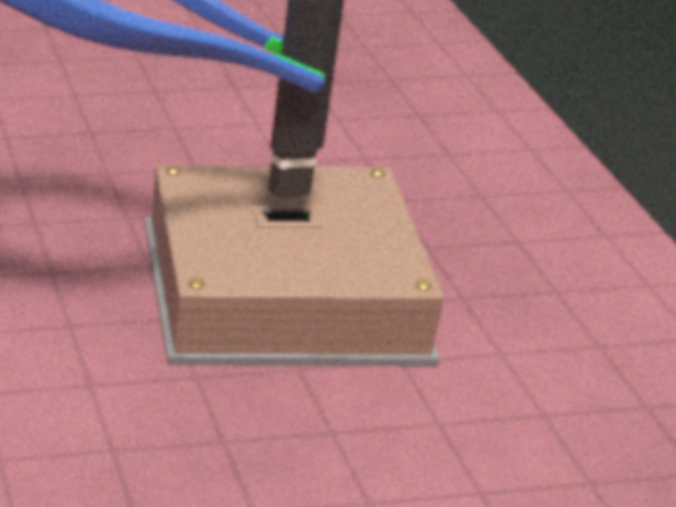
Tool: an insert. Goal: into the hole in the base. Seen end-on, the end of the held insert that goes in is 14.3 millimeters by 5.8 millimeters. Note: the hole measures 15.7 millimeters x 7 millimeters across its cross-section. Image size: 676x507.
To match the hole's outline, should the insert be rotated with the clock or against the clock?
with

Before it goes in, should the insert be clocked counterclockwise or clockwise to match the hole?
clockwise

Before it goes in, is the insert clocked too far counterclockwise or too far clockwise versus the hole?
counterclockwise

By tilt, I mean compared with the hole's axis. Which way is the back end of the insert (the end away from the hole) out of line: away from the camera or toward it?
Away from the camera

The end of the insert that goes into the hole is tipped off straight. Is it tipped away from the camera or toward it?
toward

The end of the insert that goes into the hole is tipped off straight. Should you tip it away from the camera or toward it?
away
